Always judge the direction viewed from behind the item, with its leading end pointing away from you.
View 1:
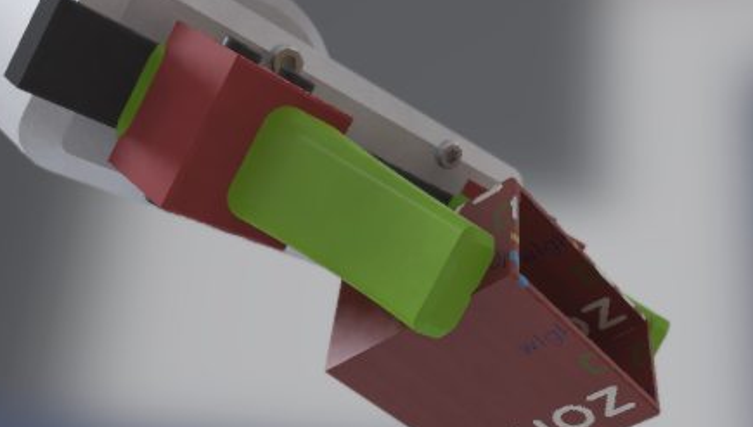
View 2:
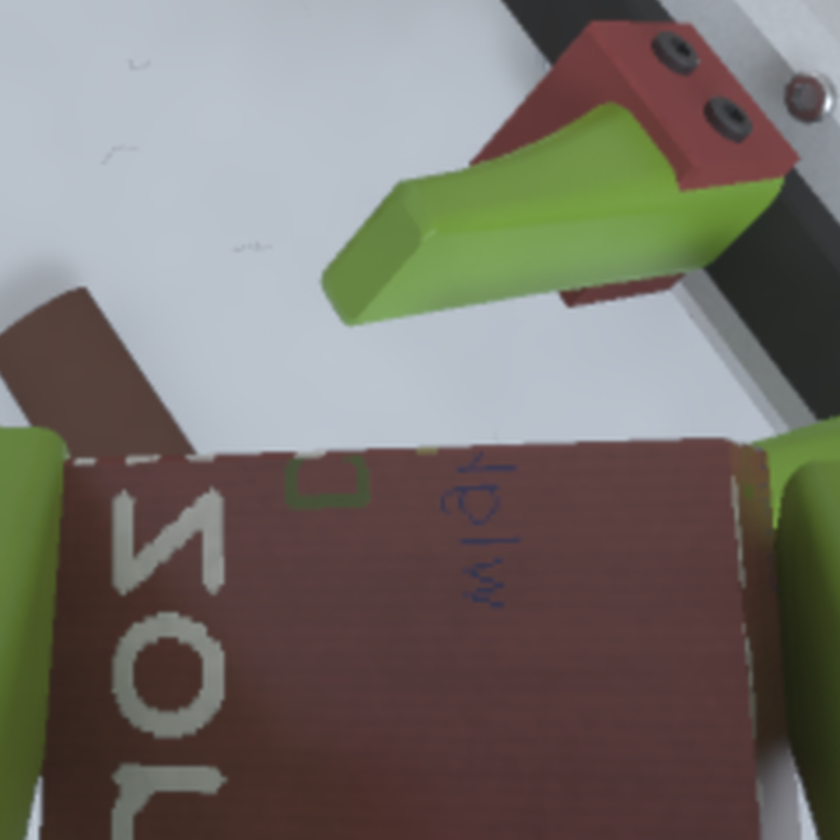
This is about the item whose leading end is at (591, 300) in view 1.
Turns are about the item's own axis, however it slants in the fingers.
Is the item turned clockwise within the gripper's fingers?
No
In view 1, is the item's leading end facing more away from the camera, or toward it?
Toward
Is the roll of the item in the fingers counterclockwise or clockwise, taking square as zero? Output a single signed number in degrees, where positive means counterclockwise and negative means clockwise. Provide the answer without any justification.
+20
